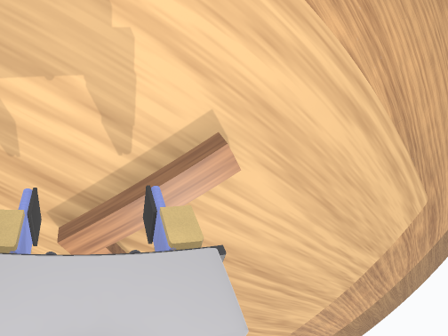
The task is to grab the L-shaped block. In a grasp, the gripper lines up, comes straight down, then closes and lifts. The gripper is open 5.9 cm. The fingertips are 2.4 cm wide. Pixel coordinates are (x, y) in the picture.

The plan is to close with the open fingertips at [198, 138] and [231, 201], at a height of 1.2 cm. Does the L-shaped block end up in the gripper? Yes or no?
Yes
